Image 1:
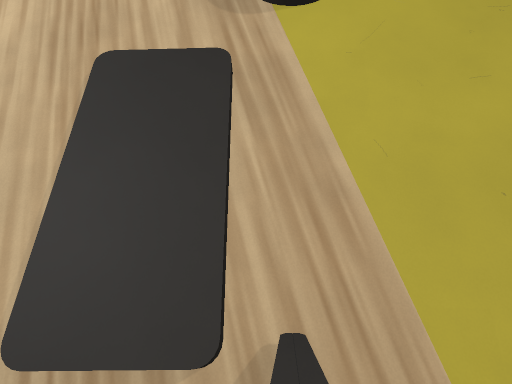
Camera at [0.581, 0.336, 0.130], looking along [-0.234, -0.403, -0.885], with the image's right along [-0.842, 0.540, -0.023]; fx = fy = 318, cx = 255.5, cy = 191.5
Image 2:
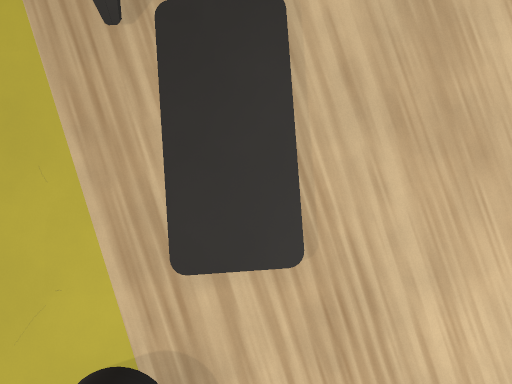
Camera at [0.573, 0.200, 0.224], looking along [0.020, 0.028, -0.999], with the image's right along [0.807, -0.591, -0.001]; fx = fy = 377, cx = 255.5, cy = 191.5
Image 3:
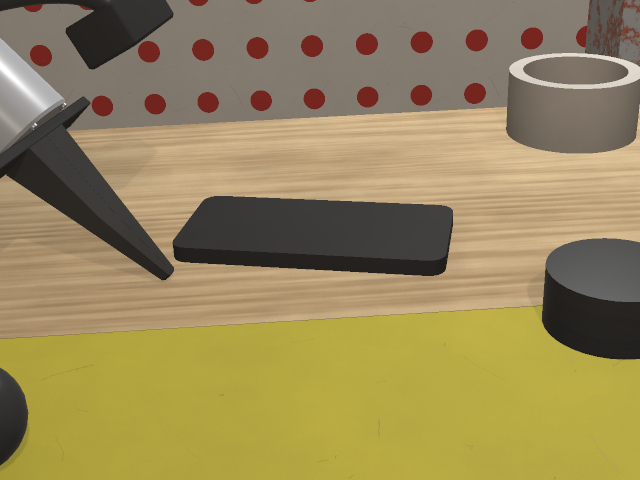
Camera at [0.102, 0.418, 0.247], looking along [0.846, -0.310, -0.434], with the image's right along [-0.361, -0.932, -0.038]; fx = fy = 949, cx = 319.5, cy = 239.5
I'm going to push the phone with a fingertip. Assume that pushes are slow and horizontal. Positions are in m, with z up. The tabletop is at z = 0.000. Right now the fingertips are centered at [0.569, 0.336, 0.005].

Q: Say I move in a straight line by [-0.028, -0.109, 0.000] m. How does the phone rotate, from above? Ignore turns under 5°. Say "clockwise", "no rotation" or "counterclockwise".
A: counterclockwise

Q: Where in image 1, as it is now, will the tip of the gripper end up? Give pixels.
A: [213, 111]

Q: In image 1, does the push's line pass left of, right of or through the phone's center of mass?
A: Right of it
